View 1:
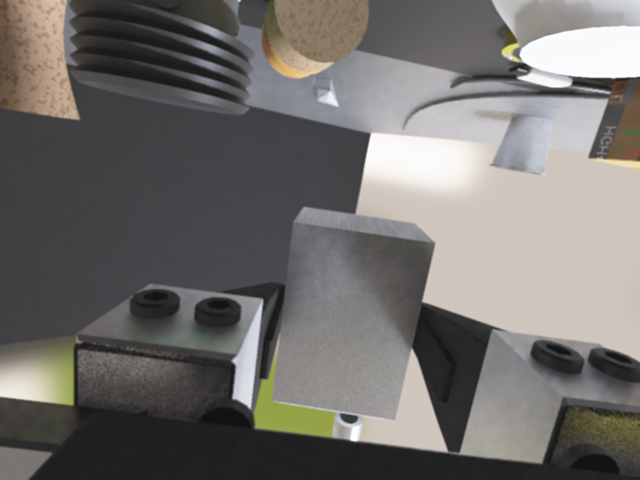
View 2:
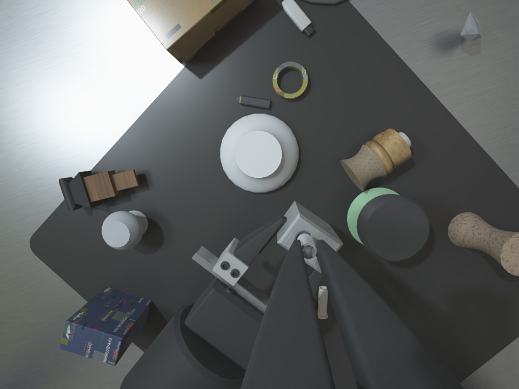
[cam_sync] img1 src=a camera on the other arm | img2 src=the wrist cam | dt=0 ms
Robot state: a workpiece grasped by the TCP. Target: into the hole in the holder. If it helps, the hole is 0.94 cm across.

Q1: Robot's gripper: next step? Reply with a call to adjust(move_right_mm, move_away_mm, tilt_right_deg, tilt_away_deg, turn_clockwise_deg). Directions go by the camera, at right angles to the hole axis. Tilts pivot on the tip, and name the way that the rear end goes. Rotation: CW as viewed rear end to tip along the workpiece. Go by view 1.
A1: adjust(-1.3, -1.6, -1, -3, 0)
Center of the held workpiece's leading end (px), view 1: (349, 416)
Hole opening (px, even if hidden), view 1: (349, 389)
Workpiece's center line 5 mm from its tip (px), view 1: (346, 429)
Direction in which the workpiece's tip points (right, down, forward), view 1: [0.12, -0.95, -0.29]
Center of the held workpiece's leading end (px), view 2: (304, 240)
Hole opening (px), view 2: (303, 239)
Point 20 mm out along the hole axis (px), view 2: (307, 250)
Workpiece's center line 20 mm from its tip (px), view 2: (308, 250)
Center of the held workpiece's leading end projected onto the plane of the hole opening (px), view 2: (303, 236)
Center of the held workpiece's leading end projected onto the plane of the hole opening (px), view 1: (354, 387)

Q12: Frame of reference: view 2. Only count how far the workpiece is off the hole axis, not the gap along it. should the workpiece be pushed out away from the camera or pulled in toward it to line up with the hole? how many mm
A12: pushed out away from the camera, 2.1 mm
